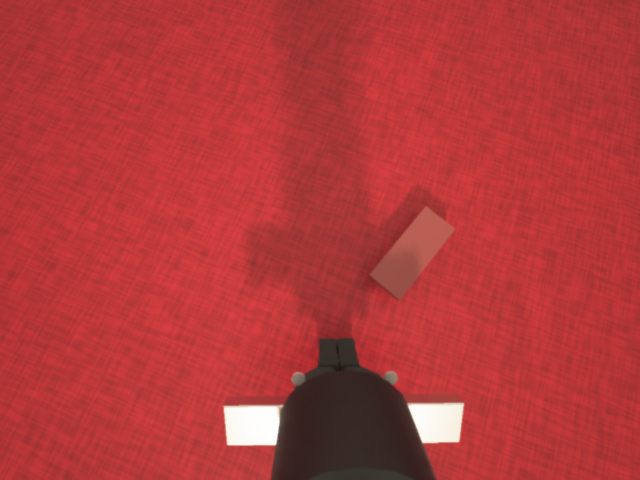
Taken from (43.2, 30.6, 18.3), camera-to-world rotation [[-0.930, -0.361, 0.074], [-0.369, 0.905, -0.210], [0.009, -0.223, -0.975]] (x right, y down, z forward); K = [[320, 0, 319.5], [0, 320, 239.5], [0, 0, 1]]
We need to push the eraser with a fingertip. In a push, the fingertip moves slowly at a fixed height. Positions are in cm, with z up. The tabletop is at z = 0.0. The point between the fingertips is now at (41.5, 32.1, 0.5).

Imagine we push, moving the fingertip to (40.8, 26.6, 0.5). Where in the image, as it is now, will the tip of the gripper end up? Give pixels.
(383, 261)

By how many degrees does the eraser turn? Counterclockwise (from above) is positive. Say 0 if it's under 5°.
-14
